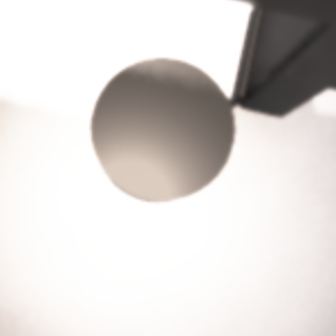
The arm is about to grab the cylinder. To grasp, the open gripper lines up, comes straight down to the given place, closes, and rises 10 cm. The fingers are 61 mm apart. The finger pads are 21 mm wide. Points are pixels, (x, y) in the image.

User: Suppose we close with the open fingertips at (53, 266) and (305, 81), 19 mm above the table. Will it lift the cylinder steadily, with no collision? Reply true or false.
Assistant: true
